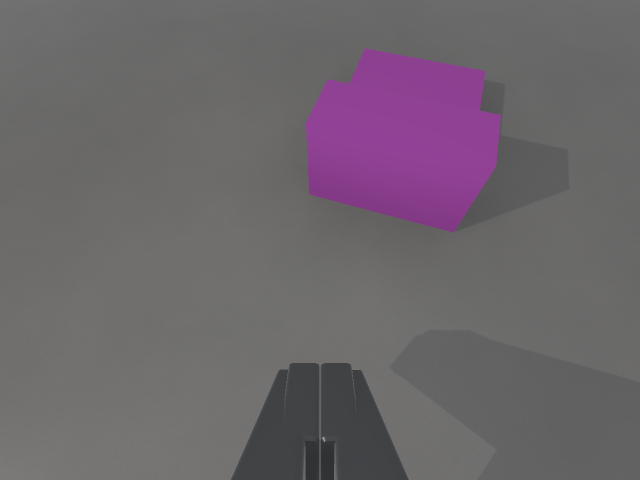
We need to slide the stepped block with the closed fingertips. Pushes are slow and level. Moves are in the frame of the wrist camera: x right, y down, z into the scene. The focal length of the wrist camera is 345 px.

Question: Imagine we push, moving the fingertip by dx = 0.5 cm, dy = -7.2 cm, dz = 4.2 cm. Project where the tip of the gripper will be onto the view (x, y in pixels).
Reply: (334, 127)

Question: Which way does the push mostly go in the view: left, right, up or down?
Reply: up

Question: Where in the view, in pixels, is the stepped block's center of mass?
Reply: (401, 134)

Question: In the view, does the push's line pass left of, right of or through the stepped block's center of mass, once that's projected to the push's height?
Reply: Left of it

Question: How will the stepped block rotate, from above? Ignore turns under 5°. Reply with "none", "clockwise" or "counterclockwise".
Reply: clockwise
